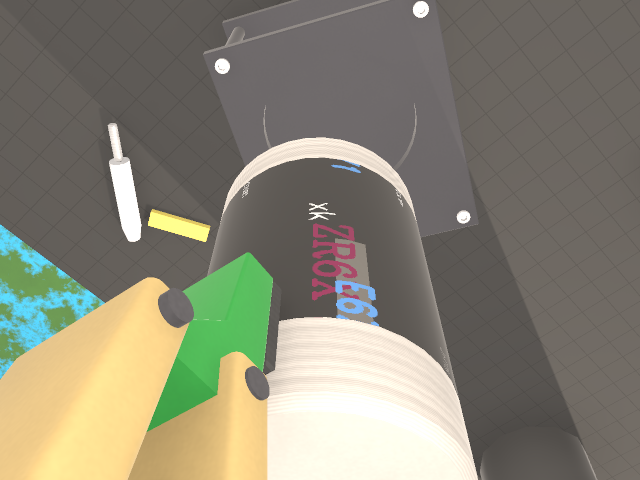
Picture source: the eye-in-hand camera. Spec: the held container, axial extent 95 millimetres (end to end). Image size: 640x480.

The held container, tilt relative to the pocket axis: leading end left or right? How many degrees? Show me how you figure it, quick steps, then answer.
Leading end at x=318, y=222
50 mm back along its center line: x=318, y=338
If it were straight, that would be at x=312, y=335
The difference has a component of 5.6 px right
At about 4.57 px/mm, that's 5.6 / 4.57 = 1.2 mm
Its tail end leans asin(1.2 / 50) = 1° that way, so its leading end points left
=> 1° left
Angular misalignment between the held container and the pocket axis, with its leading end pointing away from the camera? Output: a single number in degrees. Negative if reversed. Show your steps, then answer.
Leading end at x=318, y=222
50 mm back along its center line: x=318, y=338
If it were straight, that would be at x=312, y=335
The difference has a component of 2.8 px farther from the camera
At about 3.56 px/mm, that's 2.8 / 3.56 = 0.8 mm
Its tail end leans asin(0.8 / 50) = 1° that way, so its leading end points closer to the camera
=> -1
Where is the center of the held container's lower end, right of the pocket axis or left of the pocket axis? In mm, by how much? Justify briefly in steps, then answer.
Leading end at x=318, y=222, pocket at x=339, y=125
Gap along the axis ≈ 70.8 mm
Pushed straight in, it lands at x=323, y=127
Its miss has a component of 16.2 px left
Scale that way ≈ 2.69 px/mm
Offset = 16.2 / 2.69 = 6.0 mm
=> 6.0 mm left
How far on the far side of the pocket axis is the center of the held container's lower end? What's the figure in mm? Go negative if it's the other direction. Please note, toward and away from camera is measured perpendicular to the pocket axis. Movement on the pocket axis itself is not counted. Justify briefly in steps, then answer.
Leading end at x=318, y=222, pocket at x=339, y=125
Gap along the axis ≈ 70.8 mm
Pushed straight in, it lands at x=323, y=127
Its miss has a component of 2.4 px farther from the camera
Scale that way ≈ 2.53 px/mm
Offset = 2.4 / 2.53 = 0.9 mm
=> 0.9
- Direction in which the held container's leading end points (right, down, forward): [0.00, -0.53, 0.85]
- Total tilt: 2°
